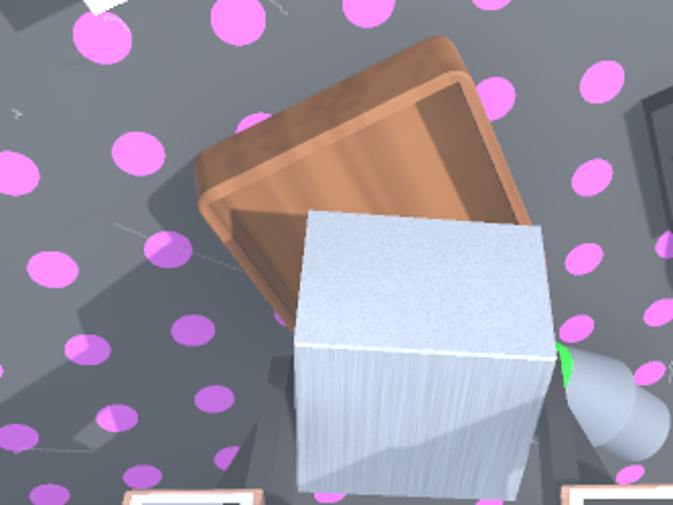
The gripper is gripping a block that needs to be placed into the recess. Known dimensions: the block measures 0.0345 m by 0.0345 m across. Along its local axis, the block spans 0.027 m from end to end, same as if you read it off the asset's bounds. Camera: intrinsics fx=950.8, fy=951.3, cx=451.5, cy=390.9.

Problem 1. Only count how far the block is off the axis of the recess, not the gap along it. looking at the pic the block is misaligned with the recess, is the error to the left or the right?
to the right
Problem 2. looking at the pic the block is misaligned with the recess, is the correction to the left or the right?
to the left
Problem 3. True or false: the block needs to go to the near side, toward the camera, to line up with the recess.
True
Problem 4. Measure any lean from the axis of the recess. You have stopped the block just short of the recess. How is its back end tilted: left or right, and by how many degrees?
Left, 13°
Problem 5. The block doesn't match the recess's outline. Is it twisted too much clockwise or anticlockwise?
clockwise
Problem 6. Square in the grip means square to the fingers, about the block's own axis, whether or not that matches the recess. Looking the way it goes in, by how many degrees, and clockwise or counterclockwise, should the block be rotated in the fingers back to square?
It should be rotated 7° counterclockwise back to square.
